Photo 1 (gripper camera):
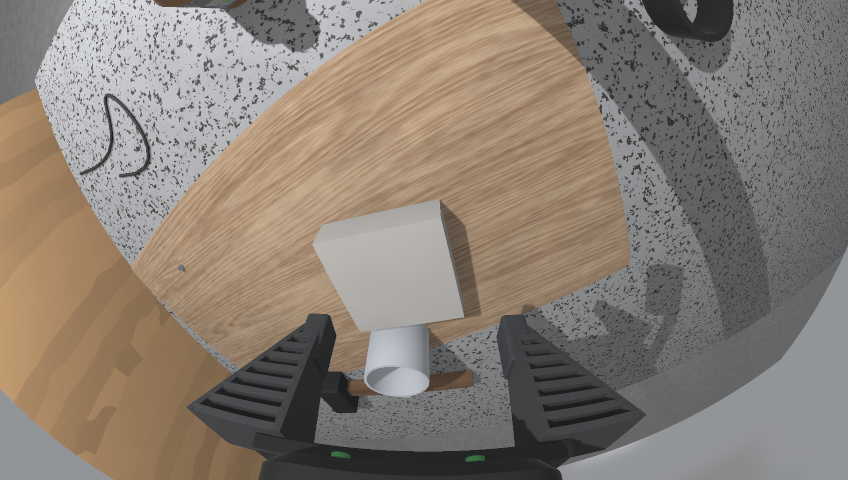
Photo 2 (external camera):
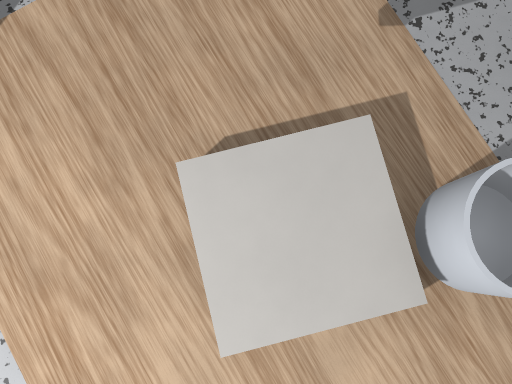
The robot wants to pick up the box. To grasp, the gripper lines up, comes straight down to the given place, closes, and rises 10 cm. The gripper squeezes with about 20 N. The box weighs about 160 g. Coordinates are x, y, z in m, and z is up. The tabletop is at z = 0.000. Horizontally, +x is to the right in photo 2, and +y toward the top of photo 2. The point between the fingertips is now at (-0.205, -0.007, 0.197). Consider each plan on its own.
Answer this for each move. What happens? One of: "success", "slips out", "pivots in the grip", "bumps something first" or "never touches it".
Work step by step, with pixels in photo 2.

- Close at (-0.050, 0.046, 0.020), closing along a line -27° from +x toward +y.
Open fingertips: (293, 99) and (380, 141)
Their height above the table: 0.020 m
Way in: clear.
The fingers overlap it by 0.017 m from their tips.
They meet a corner or a slope.
That's too steep for friction to hold.
Answer: slips out

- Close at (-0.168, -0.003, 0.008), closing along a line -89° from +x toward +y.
Open fingertips: (175, 143) and (175, 236)
Their height above the table: 0.008 m
Way in: clear.
The fingers overlap it by 0.029 m from their tips.
They meet a corner or a slope.
That's too steep for friction to hold.
Answer: slips out
